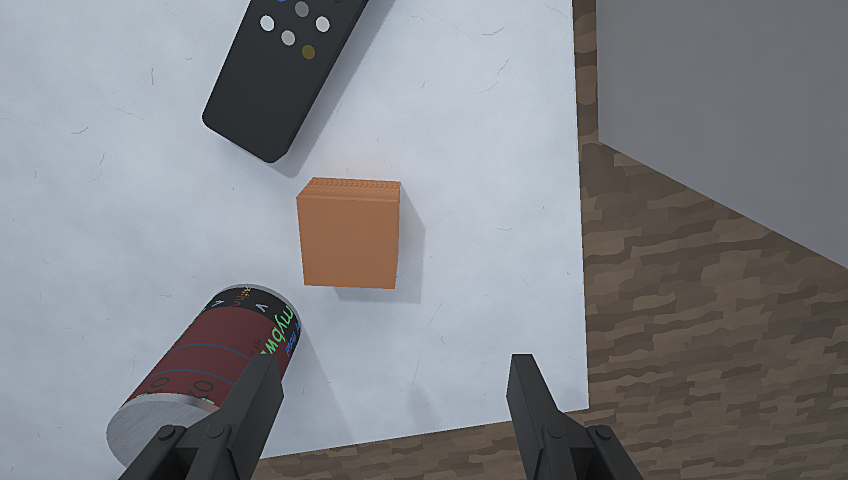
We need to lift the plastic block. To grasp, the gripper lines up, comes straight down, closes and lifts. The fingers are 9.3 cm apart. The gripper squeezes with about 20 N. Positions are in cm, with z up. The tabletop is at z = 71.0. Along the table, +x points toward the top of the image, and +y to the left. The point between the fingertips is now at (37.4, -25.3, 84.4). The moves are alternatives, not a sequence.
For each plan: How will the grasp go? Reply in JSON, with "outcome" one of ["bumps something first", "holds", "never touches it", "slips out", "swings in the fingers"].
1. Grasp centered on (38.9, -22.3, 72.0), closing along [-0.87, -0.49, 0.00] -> {"outcome": "holds"}
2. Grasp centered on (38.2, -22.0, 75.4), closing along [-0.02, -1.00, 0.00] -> {"outcome": "never touches it"}
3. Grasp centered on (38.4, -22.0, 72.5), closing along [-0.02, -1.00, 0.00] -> {"outcome": "holds"}
